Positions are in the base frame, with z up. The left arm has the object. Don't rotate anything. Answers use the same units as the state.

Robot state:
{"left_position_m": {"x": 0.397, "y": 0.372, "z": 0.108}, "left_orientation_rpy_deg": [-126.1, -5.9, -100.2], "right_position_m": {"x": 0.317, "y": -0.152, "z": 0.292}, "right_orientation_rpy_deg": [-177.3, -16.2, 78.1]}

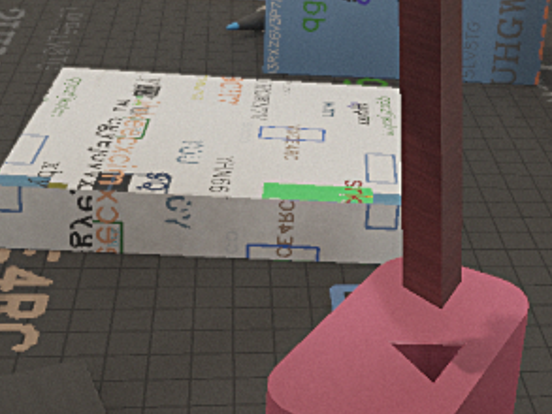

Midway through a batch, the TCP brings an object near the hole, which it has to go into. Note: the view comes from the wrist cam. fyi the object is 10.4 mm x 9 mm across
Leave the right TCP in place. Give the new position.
{"x": 0.317, "y": -0.152, "z": 0.292}
